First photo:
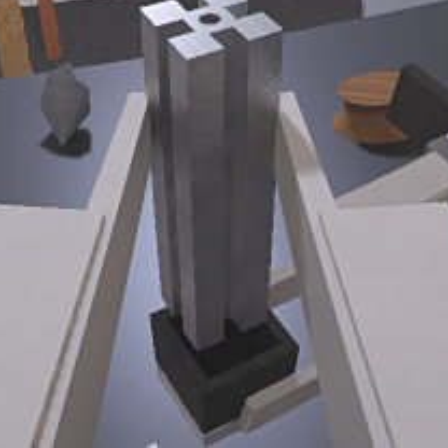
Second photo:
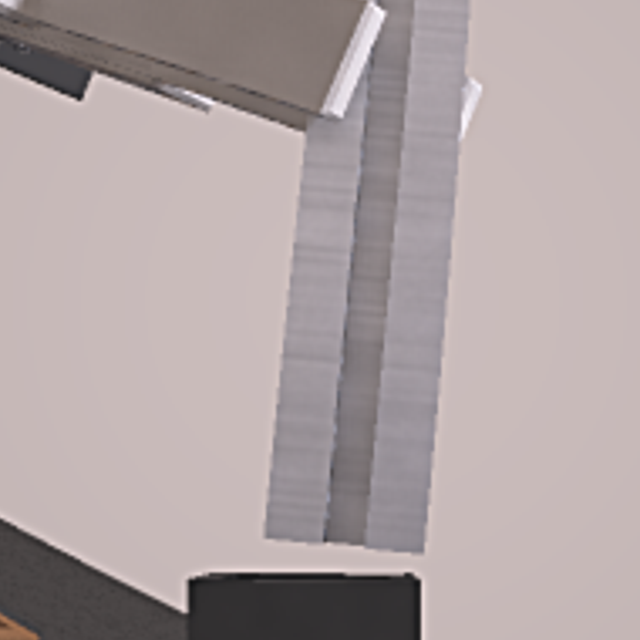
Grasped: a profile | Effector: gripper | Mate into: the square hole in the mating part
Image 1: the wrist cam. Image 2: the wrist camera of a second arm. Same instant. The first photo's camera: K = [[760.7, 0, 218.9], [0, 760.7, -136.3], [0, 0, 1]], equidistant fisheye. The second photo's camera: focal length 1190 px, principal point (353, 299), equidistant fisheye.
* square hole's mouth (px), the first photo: (223, 331)
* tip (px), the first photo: (213, 309)
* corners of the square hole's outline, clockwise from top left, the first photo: (166, 318), (237, 286), (281, 343), (207, 380)
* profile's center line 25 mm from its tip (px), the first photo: (212, 225)
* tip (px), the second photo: (346, 542)
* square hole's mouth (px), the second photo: (309, 576)
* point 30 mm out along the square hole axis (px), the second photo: (311, 280)
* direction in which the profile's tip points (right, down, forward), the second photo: [-0.10, 0.98, -0.15]
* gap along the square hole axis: 3.4 mm
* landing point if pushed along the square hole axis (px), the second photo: (346, 576)
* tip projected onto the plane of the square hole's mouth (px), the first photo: (213, 318)

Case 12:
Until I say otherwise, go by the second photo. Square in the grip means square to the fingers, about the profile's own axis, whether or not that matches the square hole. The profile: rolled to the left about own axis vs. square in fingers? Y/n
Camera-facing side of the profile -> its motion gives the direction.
no

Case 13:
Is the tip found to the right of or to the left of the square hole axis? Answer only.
right

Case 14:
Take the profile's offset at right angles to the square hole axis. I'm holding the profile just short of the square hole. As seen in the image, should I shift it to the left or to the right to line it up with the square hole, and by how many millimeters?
To the left, 3.7 mm

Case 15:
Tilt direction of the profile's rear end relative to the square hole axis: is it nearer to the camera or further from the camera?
nearer

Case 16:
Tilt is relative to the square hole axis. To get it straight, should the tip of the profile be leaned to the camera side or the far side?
Lean it 3° to the camera side.

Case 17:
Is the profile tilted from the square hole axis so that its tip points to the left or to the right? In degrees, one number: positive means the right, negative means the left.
-5

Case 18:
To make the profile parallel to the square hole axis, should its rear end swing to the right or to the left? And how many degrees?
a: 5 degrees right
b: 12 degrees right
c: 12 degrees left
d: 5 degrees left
d
